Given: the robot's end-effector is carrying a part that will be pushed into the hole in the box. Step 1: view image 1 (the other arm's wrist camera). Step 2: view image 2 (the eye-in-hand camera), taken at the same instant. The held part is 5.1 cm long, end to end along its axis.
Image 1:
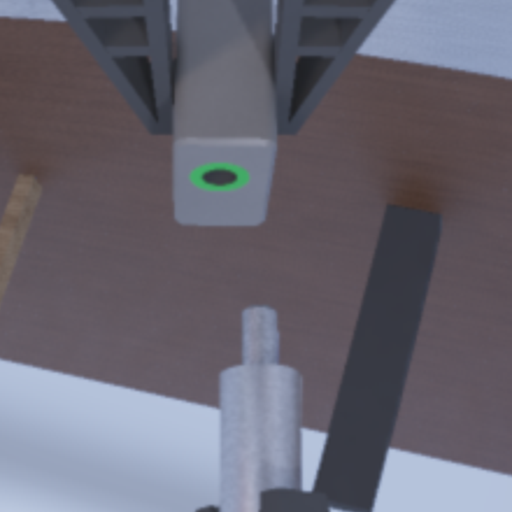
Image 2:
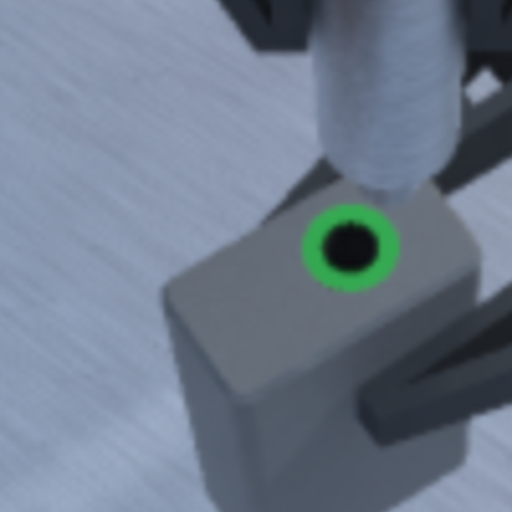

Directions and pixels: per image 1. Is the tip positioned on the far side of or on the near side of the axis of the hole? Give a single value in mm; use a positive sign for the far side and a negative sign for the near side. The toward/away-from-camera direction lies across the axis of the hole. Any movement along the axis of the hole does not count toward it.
-0.4

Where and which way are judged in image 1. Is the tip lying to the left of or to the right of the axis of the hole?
right
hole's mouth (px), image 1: [219, 177]
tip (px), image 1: [259, 308]
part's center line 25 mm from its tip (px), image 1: [261, 466]
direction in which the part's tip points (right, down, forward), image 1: [0.00, -0.97, 0.26]
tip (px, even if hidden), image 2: [389, 184]
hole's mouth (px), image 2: [350, 247]
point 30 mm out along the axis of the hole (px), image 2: [343, 104]
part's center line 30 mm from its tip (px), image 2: [386, 14]
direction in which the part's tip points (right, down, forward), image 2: [0.02, 0.22, 0.98]
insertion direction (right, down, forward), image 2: [0.02, 0.22, 0.98]
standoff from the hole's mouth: 23.4 mm
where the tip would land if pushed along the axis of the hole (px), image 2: [390, 290]
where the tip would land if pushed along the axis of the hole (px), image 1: [257, 175]
